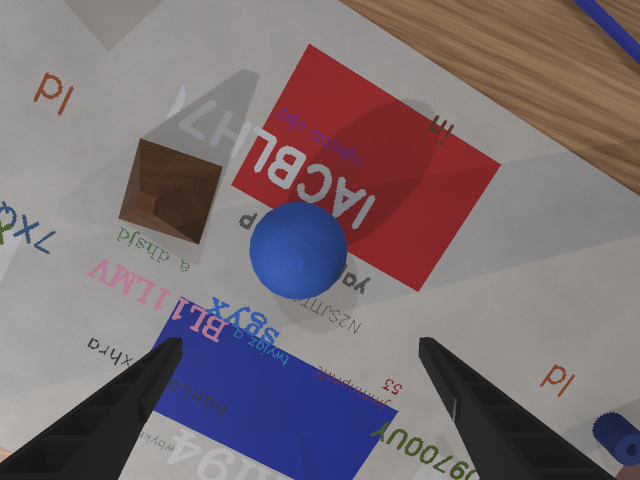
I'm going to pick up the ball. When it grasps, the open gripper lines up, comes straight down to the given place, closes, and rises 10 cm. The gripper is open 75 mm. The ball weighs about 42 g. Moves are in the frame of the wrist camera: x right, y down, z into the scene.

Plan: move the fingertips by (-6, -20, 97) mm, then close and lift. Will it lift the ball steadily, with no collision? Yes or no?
Yes

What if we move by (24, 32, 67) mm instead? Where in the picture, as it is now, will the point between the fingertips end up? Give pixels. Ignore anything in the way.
(360, 384)

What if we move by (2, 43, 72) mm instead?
(311, 405)

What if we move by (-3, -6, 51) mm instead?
(299, 306)

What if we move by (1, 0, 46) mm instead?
(307, 322)

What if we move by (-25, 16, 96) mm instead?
(260, 336)

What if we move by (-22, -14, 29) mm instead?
(246, 291)

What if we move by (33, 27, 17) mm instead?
(398, 411)
